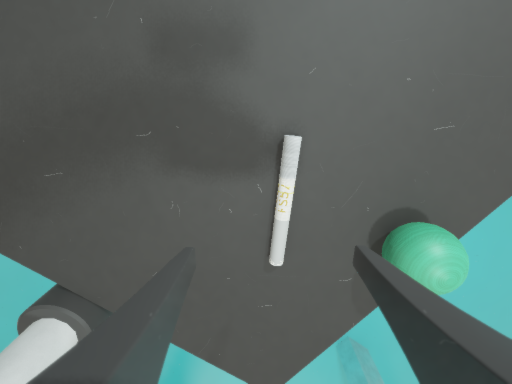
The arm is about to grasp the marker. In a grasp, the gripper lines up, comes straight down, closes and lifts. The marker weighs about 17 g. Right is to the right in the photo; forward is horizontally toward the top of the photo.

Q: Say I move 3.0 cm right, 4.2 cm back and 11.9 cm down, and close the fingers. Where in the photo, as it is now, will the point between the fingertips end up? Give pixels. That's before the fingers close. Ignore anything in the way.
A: (291, 224)

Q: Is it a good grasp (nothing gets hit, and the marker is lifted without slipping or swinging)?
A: Yes
